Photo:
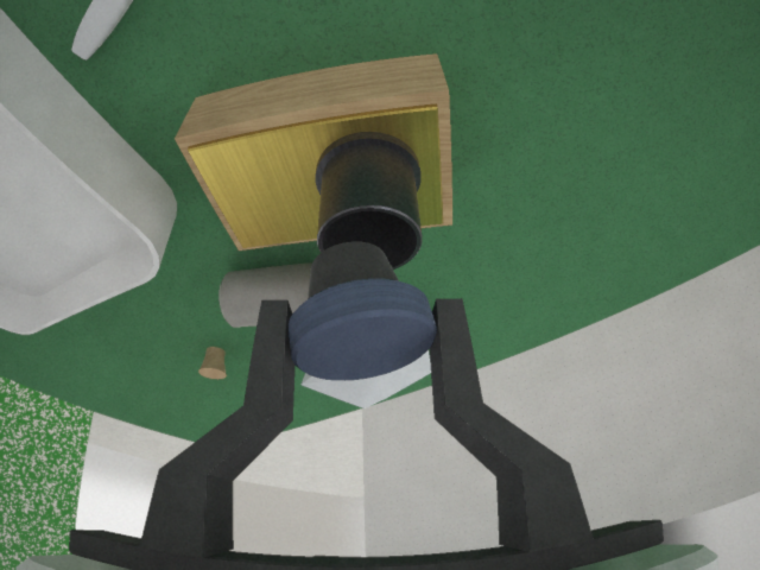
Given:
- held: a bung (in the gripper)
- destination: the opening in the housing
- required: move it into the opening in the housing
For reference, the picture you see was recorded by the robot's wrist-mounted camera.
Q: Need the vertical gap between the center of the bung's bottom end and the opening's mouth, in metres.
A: 0.0059

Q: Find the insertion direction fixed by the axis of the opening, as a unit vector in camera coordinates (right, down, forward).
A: [-0.03, -0.82, 0.57]

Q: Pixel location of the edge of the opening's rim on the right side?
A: [416, 243]

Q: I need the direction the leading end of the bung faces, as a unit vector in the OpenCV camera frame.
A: [-0.20, -0.81, 0.55]

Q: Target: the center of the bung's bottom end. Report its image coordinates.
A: [348, 266]

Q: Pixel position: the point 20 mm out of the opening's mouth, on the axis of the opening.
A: [371, 309]

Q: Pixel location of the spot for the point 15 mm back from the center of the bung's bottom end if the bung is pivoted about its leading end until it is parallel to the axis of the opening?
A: [348, 317]

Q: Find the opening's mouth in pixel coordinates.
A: [369, 244]

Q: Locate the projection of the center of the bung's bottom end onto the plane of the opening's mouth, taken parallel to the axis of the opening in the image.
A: [349, 248]

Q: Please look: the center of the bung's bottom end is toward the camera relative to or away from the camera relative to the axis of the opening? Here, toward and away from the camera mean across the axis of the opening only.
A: Away

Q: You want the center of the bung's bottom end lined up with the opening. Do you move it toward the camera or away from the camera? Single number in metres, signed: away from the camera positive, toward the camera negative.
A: -0.0020

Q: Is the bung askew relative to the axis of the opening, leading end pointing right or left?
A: Left

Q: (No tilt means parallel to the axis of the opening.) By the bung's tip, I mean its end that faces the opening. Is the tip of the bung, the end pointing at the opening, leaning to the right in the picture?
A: No

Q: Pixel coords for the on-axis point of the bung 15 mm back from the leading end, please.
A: [358, 316]

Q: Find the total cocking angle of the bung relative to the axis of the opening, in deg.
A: 9
